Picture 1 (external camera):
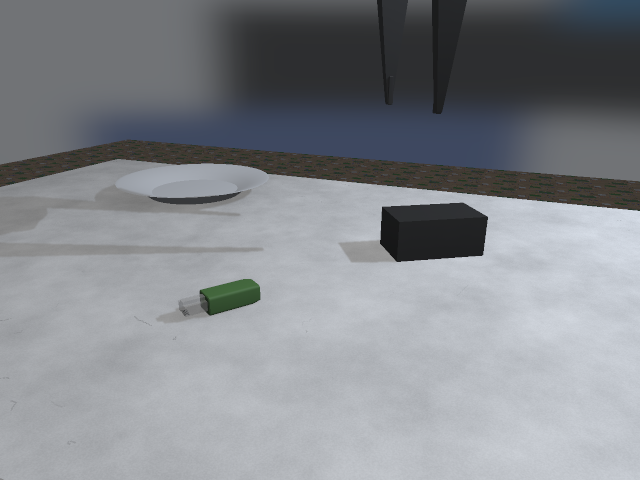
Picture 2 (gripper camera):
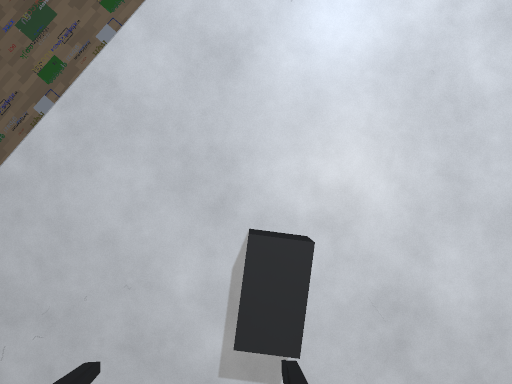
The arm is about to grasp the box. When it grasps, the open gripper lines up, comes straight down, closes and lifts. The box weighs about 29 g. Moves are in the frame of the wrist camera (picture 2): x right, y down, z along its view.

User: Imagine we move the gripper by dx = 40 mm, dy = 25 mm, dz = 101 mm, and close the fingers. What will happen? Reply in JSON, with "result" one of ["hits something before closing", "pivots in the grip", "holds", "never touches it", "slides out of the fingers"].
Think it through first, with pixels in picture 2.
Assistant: Open fingertips: (219, 332) and (328, 331)
Their height above the table: 15 mm
Way in: clear.
The fingers overlap it by 19 mm from their tips.
Width at the pads: 43 mm
Once gripped, the pads press on it about 5° from head-on.
Weight: about 29 g
Center of mass: (272, 289), 31 mm horizontally from the middle of where it's gripped
The pads can hold that.
Answer: {"result": "holds"}
